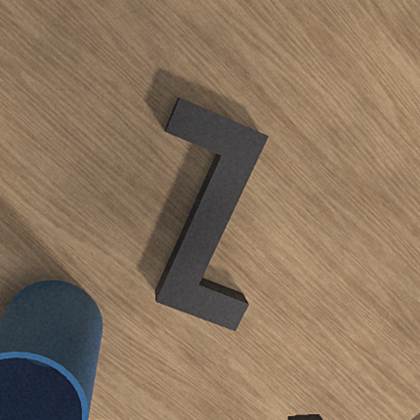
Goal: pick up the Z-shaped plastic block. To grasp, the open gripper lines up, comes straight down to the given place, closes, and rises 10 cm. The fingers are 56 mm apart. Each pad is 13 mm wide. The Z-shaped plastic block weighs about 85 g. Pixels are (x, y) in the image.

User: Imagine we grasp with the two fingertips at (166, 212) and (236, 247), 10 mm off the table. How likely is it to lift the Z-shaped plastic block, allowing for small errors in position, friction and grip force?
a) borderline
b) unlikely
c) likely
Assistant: c
